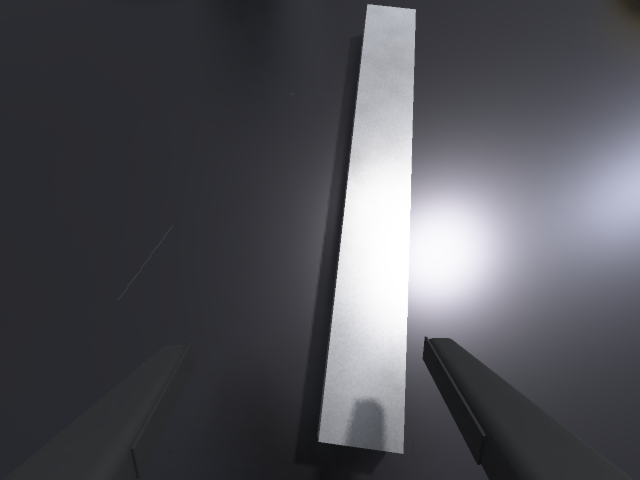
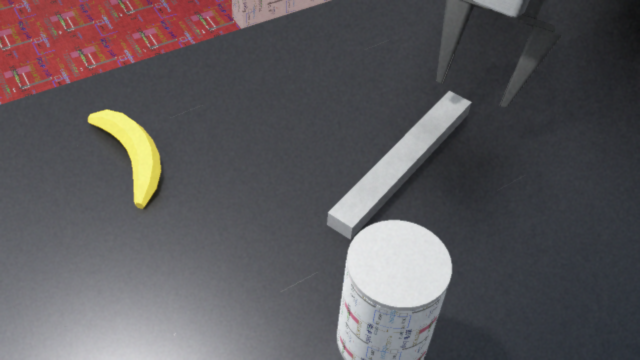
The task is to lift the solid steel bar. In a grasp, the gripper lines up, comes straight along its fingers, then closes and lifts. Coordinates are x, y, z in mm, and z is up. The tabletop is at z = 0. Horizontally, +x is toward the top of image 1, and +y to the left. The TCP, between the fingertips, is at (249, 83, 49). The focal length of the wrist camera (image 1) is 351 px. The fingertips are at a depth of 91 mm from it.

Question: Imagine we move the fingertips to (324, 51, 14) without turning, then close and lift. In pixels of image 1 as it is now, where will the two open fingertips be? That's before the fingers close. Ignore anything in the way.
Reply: (315, 179) and (451, 177)

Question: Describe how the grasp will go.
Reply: It's held firmly, and lifts cleanly.

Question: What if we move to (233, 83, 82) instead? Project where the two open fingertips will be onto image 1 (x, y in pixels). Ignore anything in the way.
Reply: (109, 443) and (499, 429)

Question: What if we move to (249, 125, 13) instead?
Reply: (102, 363) and (274, 358)

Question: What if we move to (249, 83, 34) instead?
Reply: (208, 357) and (409, 351)
